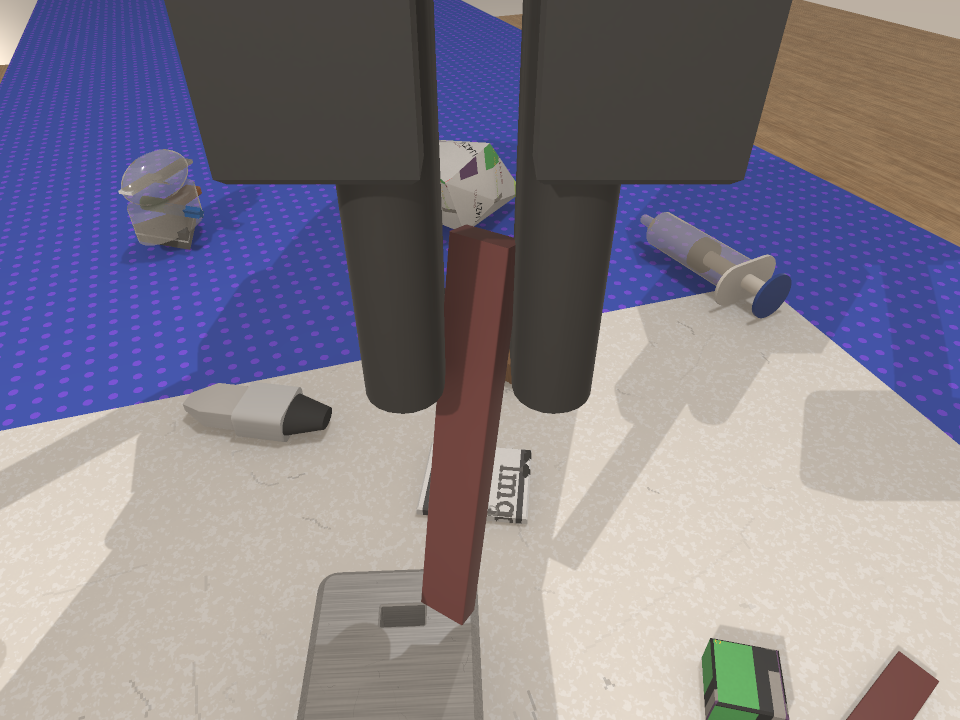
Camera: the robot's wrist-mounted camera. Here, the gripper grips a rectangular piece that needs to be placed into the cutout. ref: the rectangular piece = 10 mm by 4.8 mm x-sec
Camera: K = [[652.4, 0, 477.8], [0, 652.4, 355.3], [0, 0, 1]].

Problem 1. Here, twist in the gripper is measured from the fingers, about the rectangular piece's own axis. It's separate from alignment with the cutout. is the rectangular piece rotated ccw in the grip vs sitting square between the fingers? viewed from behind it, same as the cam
no
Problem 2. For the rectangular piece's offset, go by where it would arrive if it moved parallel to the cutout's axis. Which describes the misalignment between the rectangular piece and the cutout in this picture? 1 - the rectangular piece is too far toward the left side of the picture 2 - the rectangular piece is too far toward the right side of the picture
2
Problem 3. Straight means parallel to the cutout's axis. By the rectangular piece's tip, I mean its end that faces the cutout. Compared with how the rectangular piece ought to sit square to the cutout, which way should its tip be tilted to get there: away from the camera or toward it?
Away from the camera
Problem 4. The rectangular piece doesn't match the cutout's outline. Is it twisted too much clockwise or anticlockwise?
clockwise
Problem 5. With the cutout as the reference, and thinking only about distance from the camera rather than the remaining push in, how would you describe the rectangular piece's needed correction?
Further from the camera
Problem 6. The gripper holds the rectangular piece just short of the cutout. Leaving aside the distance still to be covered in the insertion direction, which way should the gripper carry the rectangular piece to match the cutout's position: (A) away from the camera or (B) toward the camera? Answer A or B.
A
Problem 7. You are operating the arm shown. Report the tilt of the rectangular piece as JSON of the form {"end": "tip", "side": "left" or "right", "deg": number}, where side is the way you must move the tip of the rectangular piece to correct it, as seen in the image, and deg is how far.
{"end": "tip", "side": "right", "deg": 7.0}
